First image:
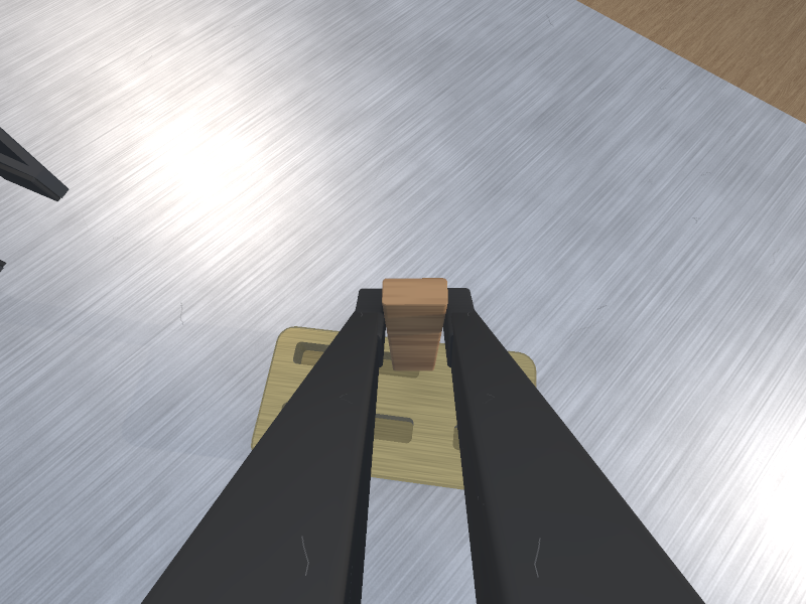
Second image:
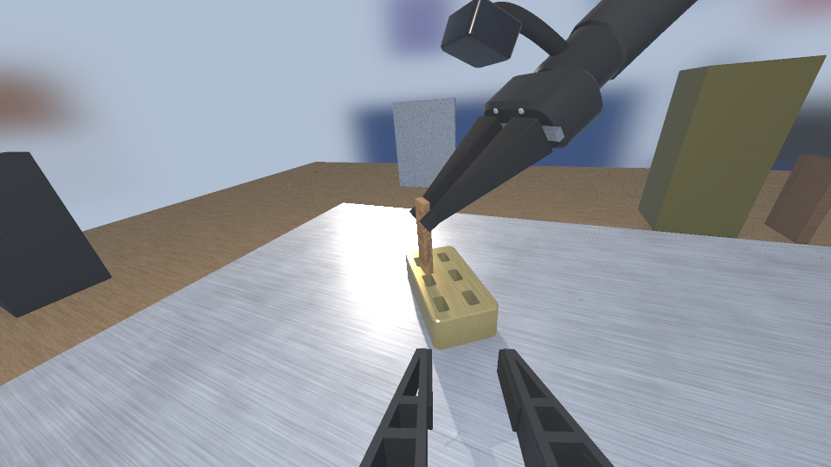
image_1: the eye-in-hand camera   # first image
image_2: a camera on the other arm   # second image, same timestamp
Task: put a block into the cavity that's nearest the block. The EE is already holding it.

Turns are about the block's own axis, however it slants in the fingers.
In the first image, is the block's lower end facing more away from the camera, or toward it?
Away
